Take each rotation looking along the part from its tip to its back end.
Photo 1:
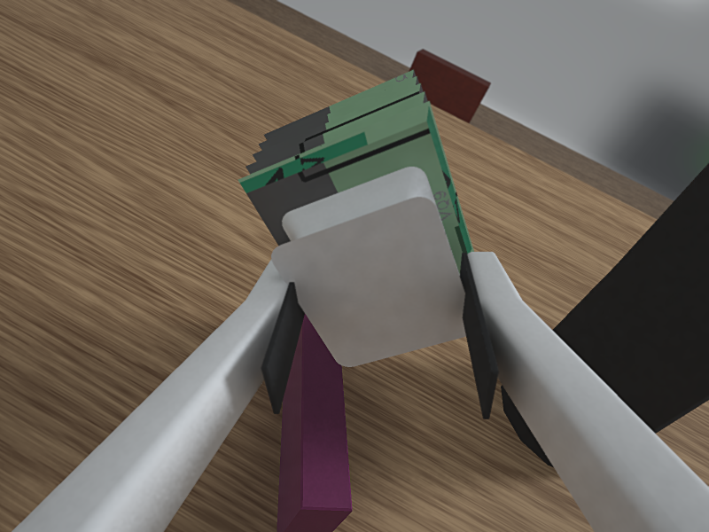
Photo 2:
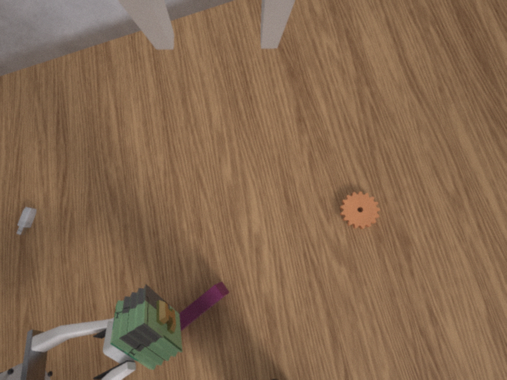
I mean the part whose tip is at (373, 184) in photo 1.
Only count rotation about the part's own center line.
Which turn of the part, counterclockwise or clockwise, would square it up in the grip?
Counterclockwise
